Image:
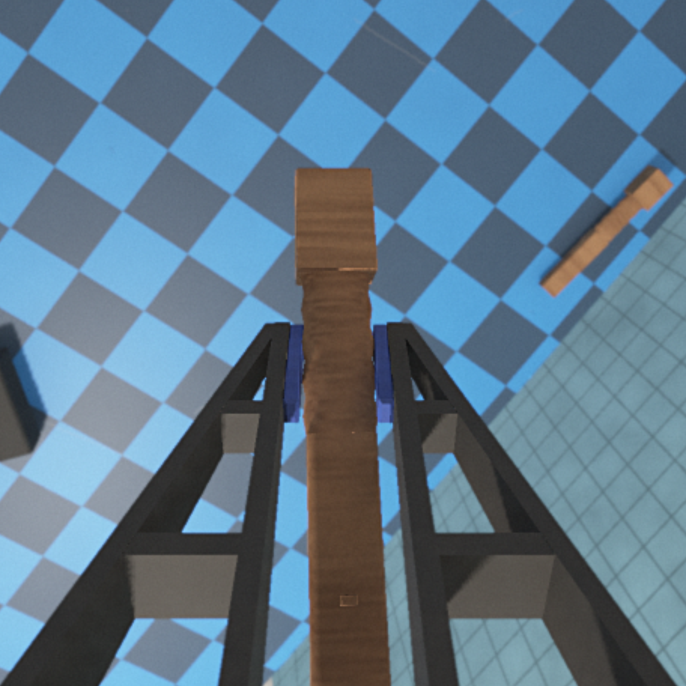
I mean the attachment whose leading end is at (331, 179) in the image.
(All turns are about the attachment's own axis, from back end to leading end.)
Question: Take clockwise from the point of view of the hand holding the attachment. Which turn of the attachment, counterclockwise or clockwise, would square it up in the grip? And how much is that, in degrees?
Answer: counterclockwise, 4.8°
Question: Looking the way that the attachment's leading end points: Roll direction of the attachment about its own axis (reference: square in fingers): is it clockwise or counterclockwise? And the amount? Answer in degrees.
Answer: clockwise, 4.8°
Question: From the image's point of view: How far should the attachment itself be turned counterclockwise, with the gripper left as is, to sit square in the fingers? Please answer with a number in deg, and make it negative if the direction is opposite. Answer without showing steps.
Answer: 4.8
